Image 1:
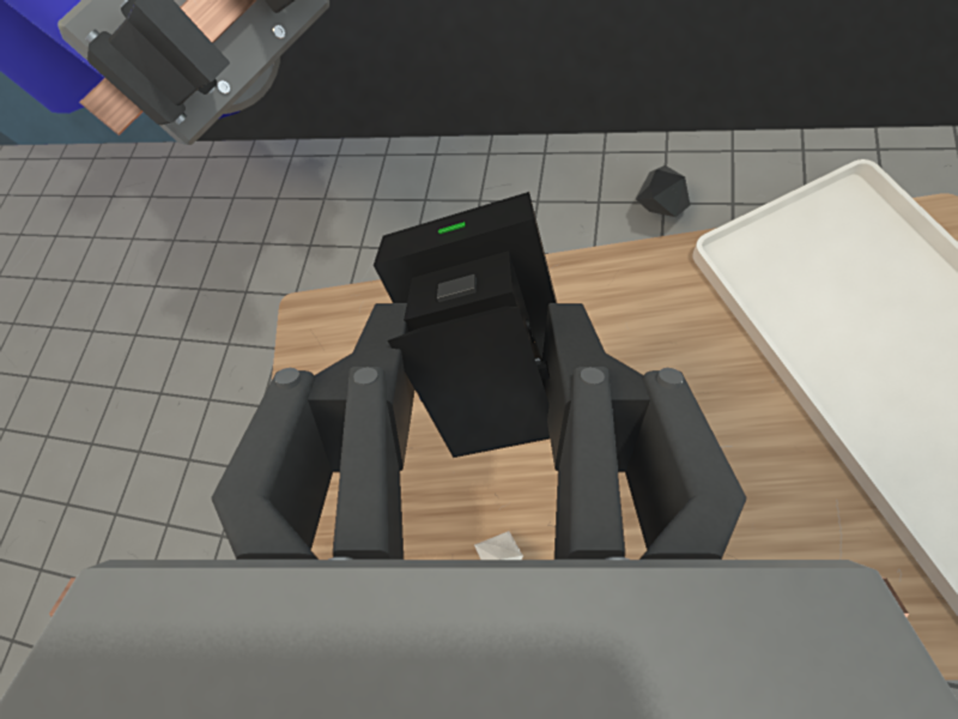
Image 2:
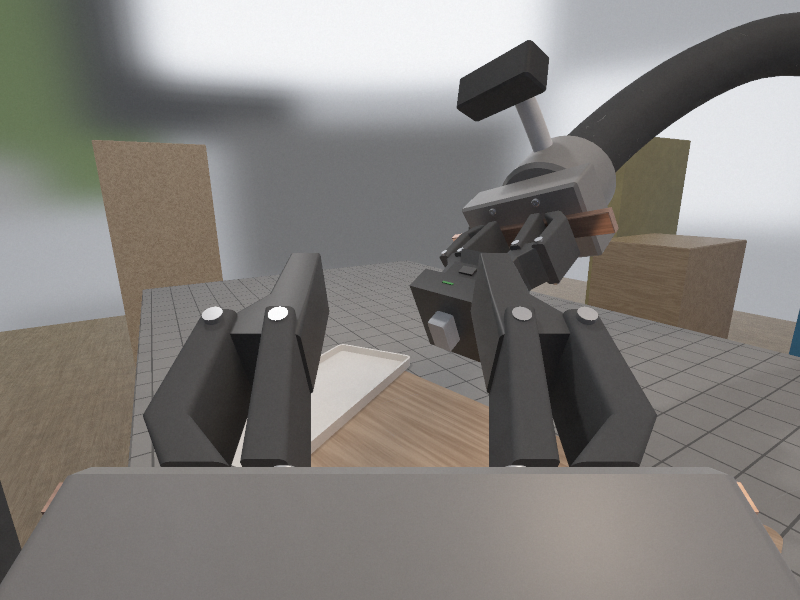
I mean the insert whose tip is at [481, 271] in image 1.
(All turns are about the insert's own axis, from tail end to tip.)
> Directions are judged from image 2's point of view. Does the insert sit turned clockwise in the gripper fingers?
yes

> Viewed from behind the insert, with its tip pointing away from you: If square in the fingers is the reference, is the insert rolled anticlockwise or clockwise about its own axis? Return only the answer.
anticlockwise

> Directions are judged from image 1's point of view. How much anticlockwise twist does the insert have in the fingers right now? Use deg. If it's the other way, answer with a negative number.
17

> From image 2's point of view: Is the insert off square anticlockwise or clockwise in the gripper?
clockwise
